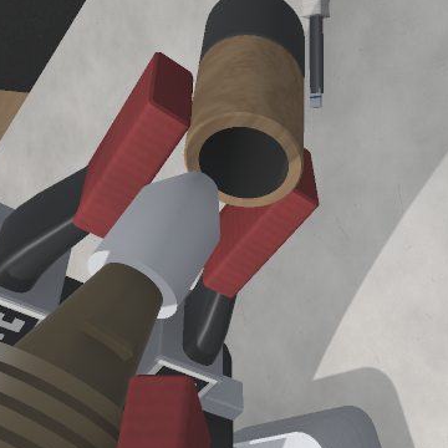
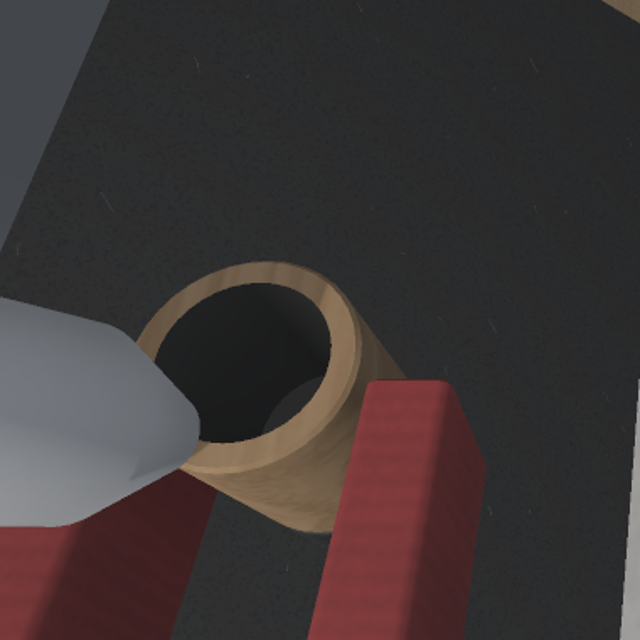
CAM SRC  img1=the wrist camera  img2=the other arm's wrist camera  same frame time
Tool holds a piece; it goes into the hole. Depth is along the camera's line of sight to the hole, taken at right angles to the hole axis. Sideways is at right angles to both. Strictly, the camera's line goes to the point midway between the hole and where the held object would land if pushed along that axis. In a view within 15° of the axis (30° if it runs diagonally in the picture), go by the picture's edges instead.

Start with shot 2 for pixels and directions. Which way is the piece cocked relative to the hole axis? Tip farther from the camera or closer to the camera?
closer

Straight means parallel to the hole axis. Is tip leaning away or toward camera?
toward

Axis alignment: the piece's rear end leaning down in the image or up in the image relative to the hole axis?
down
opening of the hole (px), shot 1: (244, 164)
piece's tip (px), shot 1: (201, 186)
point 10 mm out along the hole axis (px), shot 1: (240, 206)
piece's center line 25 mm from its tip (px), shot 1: (129, 290)
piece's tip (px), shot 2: (168, 434)
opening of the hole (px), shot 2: (242, 359)
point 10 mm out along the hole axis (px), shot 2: (182, 306)
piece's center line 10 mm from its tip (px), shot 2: (50, 419)
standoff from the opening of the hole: 1.6 mm
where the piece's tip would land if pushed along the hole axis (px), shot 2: (178, 440)
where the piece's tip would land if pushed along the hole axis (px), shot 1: (202, 179)

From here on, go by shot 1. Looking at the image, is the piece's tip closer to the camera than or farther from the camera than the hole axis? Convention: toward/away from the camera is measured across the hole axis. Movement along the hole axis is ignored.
farther

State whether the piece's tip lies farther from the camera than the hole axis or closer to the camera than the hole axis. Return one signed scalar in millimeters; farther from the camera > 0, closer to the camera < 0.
4.8
